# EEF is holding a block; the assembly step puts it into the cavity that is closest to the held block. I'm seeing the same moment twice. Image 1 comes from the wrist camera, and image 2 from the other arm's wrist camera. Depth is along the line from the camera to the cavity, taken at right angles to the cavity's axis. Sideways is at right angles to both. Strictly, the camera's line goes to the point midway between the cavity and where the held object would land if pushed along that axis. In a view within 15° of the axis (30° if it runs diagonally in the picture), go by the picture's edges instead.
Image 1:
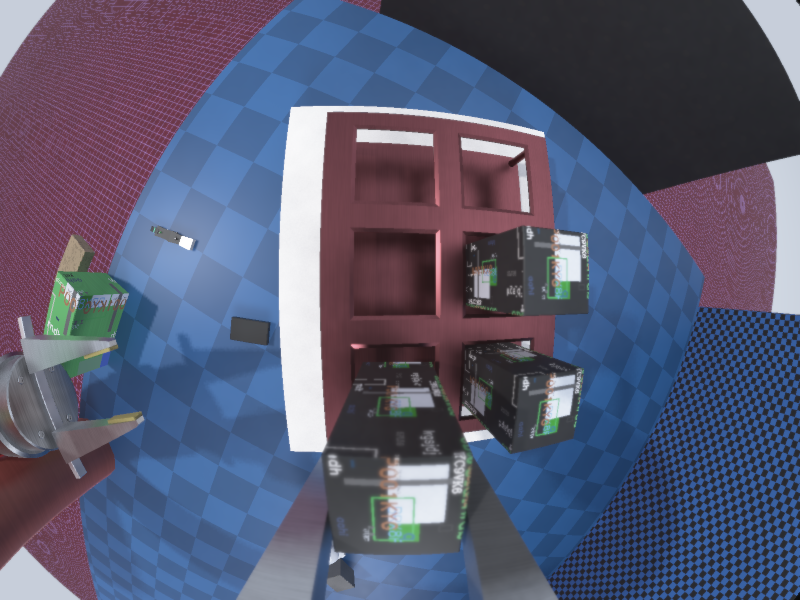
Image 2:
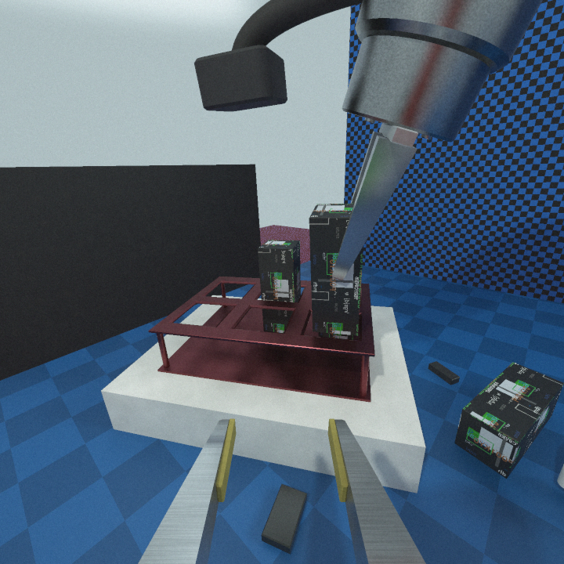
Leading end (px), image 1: [397, 393]
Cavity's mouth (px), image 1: [395, 387]
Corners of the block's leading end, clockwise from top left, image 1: [363, 361], [431, 361], [429, 423], [364, 423]
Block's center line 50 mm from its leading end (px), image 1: [397, 440]
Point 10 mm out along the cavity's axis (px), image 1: [398, 393]
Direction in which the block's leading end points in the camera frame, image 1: [0.00, -0.04, 1.00]
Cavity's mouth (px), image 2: [332, 323]
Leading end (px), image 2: [336, 320]
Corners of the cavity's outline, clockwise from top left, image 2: [311, 310], [359, 313], [359, 339], [303, 334]
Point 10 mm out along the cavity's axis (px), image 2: [333, 312]
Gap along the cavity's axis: 2.7 mm
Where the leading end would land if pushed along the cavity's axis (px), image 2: [336, 323]
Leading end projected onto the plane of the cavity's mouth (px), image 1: [396, 392]
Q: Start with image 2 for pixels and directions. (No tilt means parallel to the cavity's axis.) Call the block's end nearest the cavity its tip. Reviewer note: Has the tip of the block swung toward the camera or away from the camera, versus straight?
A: The tip has swung 8.1° away from the camera.
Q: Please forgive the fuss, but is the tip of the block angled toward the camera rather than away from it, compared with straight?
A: No
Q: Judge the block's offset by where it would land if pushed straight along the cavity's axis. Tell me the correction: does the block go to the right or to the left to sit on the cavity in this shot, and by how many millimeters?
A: To the left, 2.8 millimeters
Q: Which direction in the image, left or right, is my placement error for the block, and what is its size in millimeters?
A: Right, 2.8 mm
